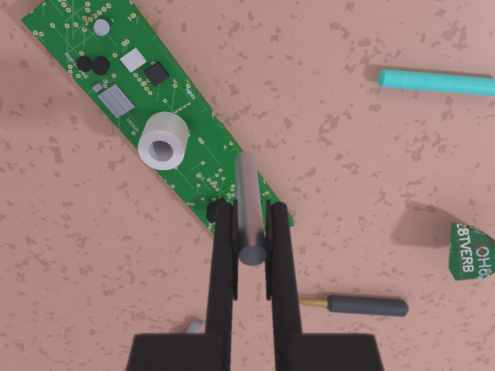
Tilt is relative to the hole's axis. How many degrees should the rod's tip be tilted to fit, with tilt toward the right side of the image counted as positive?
3°

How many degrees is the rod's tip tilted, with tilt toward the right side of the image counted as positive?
-3°

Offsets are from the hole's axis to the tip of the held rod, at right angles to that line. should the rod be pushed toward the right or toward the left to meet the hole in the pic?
toward the left

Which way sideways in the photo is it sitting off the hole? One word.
right
